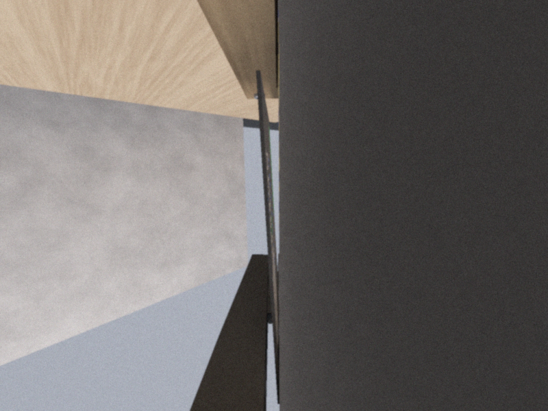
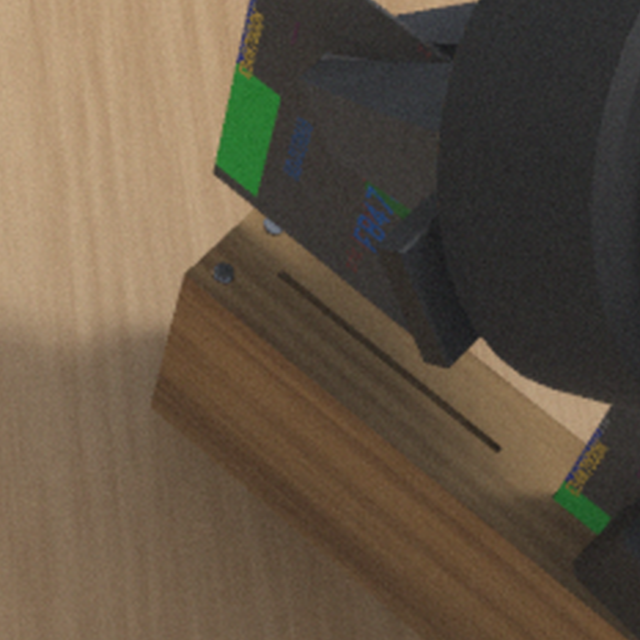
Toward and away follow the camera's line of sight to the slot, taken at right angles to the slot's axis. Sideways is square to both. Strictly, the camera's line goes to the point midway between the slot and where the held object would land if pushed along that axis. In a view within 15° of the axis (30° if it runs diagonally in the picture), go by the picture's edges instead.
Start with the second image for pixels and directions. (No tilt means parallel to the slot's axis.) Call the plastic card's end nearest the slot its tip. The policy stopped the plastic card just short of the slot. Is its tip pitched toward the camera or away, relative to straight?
Its tip is pitched away from the camera.
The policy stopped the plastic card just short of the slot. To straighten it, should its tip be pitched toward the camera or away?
Its tip should be pitched toward the camera.
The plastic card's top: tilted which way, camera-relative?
Toward the camera.
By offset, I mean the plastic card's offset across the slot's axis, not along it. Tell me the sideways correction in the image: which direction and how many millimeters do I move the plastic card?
Right, 19.4 mm
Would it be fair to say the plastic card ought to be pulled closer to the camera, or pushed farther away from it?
pulled
